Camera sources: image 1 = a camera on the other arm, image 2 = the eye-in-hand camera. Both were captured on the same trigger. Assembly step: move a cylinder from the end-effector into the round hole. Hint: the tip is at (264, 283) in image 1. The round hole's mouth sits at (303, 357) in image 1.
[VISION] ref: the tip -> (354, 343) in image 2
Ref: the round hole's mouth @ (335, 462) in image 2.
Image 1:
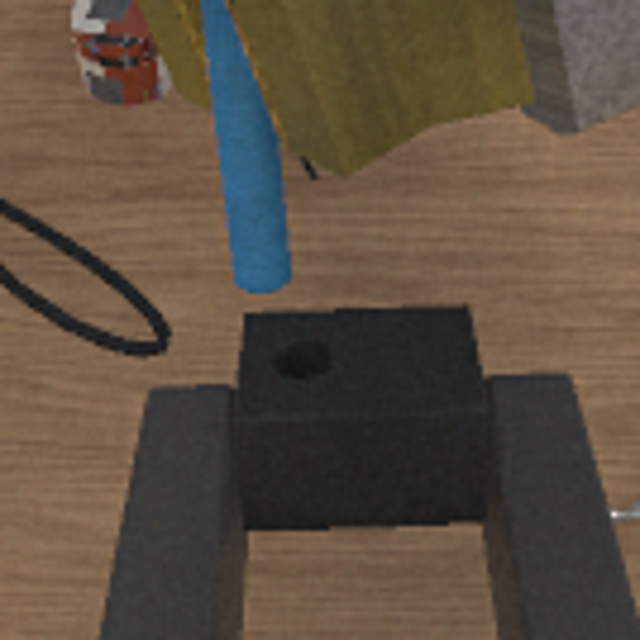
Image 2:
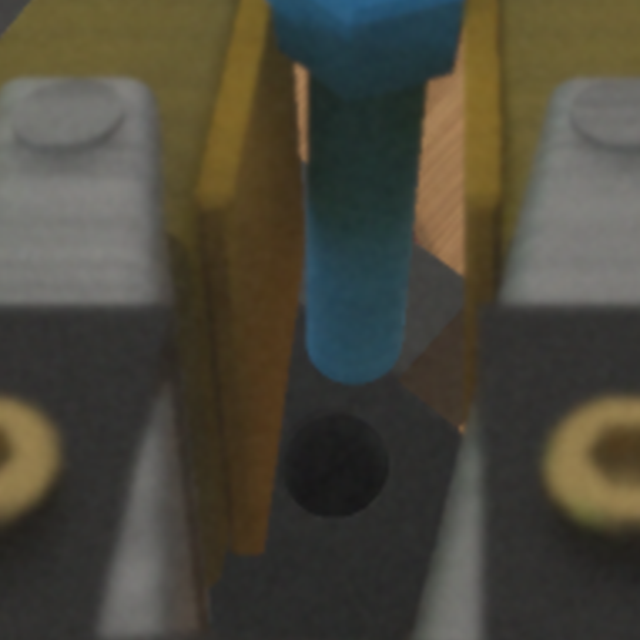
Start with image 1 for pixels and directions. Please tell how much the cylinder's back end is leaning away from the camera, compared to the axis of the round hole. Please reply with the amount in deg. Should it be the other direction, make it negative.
+2
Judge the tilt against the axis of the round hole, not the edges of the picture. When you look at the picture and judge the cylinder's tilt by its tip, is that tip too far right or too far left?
The tip is too far right.
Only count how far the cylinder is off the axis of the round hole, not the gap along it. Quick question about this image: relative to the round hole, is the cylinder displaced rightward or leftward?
It's displaced leftward.
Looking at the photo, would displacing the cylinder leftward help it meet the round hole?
No
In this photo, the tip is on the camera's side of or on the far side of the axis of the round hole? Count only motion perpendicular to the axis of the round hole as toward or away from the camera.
Camera's side
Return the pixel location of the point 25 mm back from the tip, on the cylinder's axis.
(240, 74)
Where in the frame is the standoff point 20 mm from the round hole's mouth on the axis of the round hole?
(293, 209)
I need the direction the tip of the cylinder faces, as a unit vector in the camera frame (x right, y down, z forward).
[0.06, 0.90, 0.44]
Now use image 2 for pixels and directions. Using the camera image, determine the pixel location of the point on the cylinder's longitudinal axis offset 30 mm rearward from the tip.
(367, 88)
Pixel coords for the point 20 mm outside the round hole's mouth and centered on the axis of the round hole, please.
(323, 332)
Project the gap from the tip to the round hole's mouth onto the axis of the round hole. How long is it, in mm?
11.2 mm
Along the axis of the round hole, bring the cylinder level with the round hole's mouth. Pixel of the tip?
(358, 414)
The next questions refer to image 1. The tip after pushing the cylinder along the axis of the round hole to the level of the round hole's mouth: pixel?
(271, 364)
